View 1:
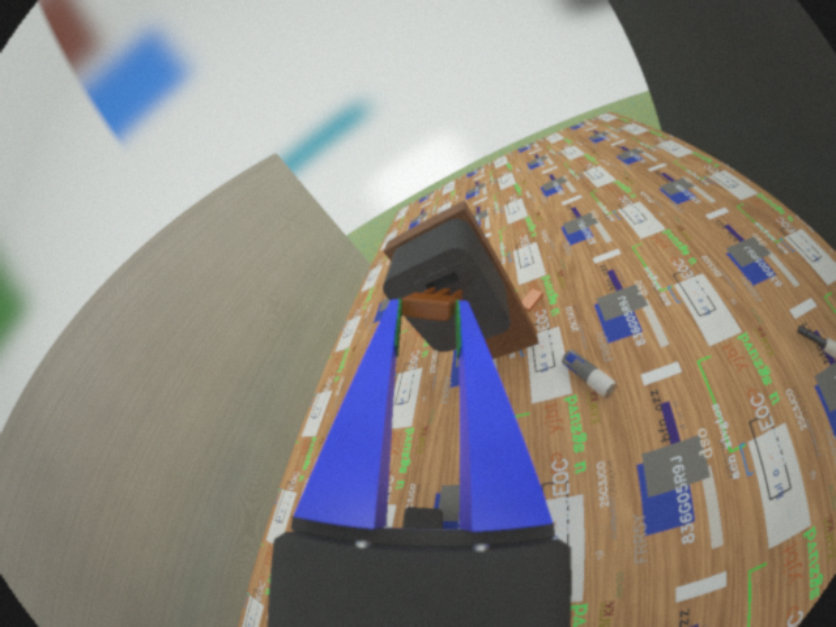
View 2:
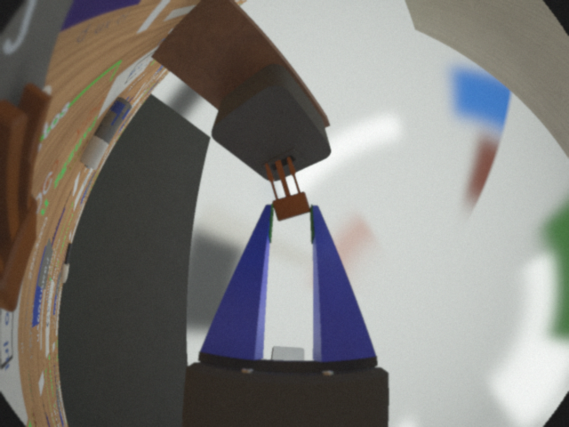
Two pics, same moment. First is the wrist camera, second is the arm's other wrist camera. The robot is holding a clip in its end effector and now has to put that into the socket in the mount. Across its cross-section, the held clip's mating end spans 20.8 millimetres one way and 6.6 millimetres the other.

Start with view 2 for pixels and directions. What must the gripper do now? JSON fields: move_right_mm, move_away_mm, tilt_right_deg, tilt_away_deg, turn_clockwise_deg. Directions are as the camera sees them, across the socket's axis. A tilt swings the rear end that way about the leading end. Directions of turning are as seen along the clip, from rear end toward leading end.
{"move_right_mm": 3.5, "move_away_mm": 5.6, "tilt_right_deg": -14, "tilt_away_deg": -27, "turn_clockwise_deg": -28}

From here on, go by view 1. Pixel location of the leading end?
(447, 293)

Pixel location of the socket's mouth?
(442, 282)

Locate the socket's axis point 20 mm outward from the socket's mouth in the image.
(439, 304)

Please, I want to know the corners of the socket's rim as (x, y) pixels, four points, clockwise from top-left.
(424, 285), (454, 271), (460, 280), (430, 293)

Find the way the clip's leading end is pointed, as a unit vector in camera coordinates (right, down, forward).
[0.34, -0.23, 0.91]

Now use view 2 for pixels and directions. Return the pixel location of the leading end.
(277, 161)

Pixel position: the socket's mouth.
(282, 163)

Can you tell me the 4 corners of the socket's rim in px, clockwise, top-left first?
(268, 166), (291, 154), (296, 159), (274, 171)

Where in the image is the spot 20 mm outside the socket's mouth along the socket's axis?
(283, 183)

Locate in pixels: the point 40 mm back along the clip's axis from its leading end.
(293, 213)

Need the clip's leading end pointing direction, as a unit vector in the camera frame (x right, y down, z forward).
[-0.29, -0.96, 0.03]

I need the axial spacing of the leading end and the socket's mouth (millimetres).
3.4 mm

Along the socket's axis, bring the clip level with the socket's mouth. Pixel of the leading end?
(277, 158)

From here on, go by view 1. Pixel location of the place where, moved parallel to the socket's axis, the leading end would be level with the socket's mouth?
(447, 290)
